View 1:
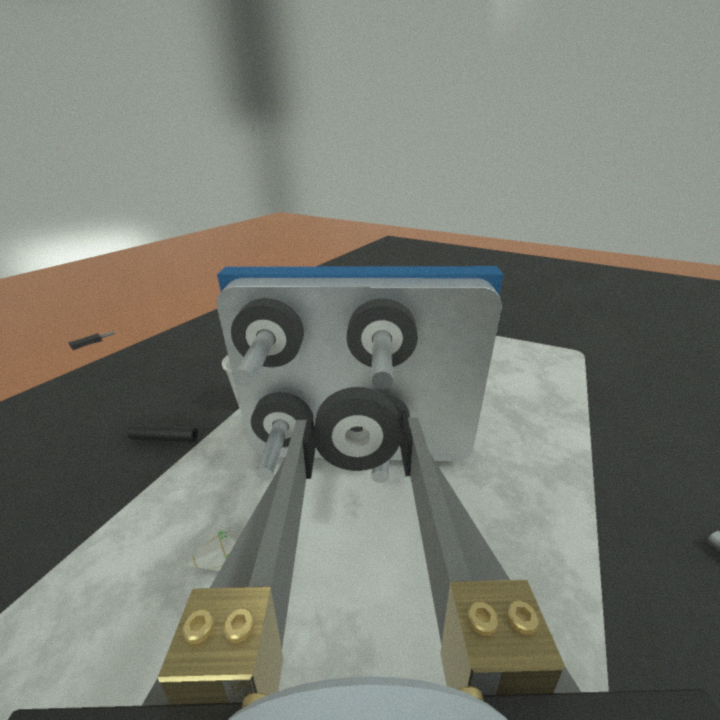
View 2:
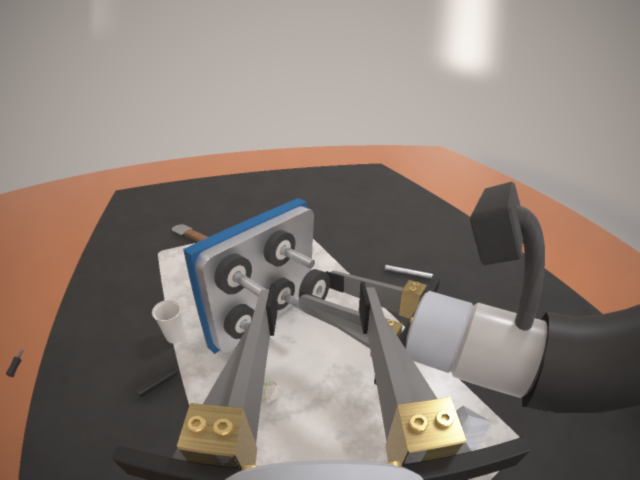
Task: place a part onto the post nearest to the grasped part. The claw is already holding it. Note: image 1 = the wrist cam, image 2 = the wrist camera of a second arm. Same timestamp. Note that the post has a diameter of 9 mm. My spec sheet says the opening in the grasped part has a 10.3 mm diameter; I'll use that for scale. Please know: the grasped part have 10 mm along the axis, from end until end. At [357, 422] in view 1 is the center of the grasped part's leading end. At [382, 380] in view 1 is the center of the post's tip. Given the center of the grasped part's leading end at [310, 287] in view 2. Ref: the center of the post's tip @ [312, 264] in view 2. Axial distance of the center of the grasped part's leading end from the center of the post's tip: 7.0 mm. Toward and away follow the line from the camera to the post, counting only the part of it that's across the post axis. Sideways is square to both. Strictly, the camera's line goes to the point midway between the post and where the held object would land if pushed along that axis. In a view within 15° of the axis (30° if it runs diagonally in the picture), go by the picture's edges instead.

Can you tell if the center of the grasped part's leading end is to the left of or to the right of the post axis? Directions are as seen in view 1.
left

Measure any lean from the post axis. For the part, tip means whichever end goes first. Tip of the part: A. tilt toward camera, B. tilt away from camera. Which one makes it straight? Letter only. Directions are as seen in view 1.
A

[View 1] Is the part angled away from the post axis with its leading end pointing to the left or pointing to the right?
left

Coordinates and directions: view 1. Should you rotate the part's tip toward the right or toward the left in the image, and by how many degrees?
Toward the right, 4°

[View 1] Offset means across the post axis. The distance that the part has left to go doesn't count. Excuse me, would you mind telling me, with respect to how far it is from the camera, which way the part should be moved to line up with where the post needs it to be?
Nearer the camera

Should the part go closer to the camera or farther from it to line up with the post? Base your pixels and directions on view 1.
Closer
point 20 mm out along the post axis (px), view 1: [382, 410]
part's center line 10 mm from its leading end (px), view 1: [357, 436]
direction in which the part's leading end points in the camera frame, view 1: [-0.02, -0.43, 0.90]
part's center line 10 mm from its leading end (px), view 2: [318, 290]
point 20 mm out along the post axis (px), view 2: [329, 272]
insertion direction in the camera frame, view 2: [-0.79, -0.34, 0.51]
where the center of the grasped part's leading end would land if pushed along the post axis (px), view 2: [304, 284]
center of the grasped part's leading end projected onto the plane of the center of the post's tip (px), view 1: [358, 411]
